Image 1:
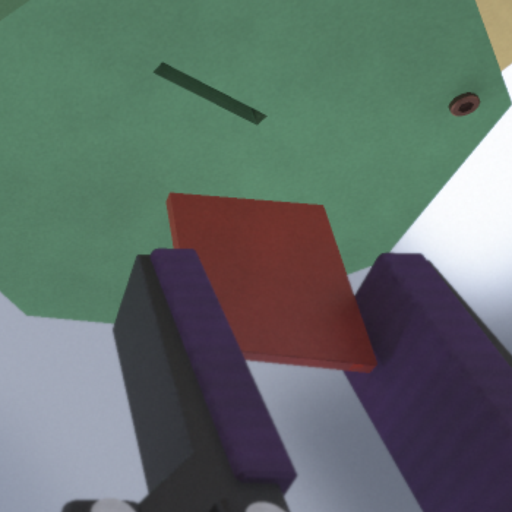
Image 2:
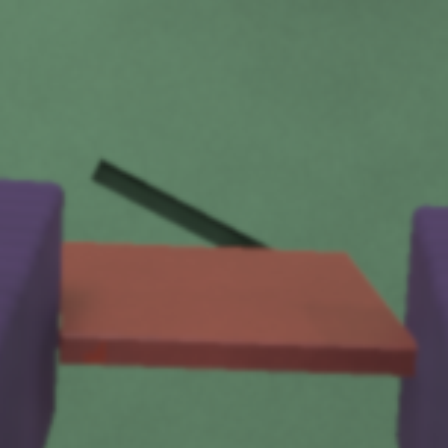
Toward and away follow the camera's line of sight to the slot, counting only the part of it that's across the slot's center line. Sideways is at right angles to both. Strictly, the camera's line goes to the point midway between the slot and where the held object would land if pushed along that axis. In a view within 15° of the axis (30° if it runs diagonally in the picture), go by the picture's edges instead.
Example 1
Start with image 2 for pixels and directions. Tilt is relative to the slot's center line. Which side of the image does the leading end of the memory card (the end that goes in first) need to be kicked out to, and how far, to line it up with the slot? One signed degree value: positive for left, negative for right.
-2°
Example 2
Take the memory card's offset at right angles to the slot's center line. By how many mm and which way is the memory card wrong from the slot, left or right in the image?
1 mm left
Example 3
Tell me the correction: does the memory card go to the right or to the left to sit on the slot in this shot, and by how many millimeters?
To the right, 1 millimeter
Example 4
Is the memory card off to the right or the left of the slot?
It's off to the left.
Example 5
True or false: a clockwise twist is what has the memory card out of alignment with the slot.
False
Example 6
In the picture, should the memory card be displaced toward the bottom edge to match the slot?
Yes
